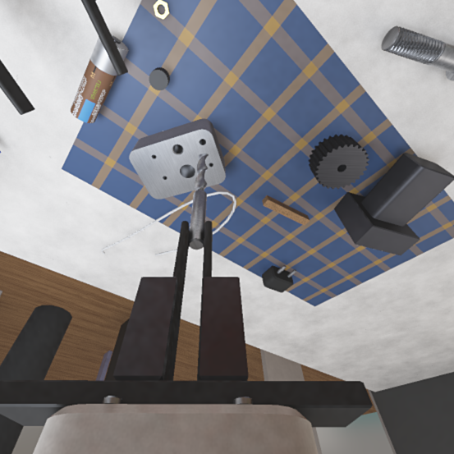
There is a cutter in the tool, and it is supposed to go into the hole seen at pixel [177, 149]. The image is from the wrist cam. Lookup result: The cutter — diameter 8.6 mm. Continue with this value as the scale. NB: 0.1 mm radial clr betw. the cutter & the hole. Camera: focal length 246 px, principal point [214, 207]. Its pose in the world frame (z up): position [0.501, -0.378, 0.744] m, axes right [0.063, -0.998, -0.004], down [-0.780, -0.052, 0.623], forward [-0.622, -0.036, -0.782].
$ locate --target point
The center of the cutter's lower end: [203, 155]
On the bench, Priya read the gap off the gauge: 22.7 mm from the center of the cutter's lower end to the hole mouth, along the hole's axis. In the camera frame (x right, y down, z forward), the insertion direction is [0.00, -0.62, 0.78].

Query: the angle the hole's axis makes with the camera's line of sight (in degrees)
27°
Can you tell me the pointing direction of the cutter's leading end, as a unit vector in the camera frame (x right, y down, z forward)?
[0.00, -0.63, 0.78]
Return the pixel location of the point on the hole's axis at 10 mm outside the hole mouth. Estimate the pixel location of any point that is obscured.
[176, 154]
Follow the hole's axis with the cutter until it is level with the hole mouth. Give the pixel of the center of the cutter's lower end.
[204, 143]
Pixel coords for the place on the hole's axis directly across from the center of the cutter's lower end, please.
[174, 161]
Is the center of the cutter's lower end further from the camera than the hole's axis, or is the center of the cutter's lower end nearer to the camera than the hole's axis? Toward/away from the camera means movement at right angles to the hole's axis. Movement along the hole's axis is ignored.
nearer
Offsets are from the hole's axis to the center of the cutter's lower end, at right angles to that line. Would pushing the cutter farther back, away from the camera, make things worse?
No
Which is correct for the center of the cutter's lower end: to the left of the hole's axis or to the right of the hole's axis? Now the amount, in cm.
right, 2.22 cm
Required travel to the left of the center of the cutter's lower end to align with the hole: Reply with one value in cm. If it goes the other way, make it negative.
2.22
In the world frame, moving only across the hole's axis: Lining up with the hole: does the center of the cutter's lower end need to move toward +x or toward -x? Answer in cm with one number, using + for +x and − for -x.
-0.70
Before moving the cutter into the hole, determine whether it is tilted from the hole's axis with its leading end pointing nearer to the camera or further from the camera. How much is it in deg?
0°
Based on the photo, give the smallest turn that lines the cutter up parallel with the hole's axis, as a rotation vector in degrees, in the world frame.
[0, 0, 0]
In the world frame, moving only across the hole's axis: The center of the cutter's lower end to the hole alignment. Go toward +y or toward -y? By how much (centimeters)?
+y, 2.37 cm
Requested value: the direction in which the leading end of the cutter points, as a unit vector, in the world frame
[0.01, 0.00, -1.00]
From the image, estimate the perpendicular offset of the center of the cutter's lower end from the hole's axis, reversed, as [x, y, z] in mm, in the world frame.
[-7.0, 23.7, 0.0]
